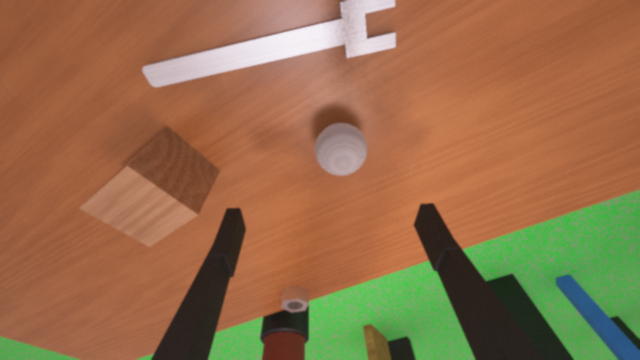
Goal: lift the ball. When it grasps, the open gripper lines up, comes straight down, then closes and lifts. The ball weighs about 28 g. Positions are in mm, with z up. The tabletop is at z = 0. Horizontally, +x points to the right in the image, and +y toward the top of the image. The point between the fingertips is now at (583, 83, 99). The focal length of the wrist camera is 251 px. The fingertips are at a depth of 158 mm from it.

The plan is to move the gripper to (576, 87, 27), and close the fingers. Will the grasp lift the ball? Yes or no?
Yes

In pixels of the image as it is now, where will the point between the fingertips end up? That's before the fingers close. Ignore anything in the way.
(317, 152)

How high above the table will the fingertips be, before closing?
27 mm

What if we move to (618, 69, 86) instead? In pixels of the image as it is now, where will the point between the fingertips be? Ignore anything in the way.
(378, 215)

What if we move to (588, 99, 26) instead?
(331, 139)

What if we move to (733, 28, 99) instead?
(521, 262)

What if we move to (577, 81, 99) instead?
(321, 218)

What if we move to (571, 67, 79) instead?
(312, 211)

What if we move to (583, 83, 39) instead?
(326, 163)

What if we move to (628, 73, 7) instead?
(371, 152)

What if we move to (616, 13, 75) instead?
(364, 252)
